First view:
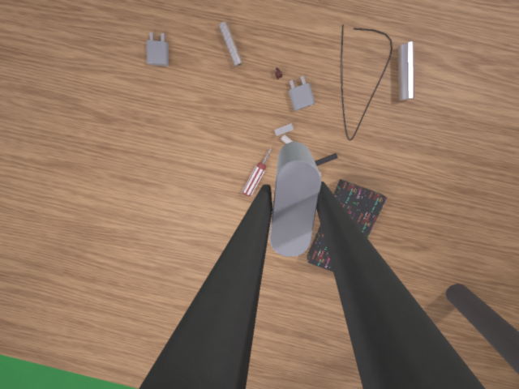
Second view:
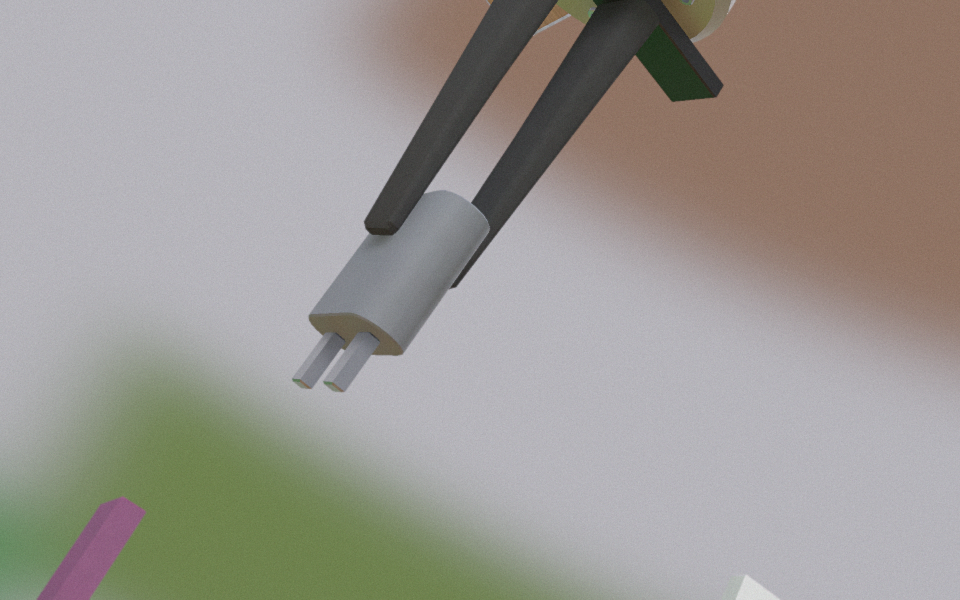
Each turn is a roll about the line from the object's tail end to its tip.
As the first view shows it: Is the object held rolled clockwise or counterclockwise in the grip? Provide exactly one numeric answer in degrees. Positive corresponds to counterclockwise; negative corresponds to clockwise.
-9.9
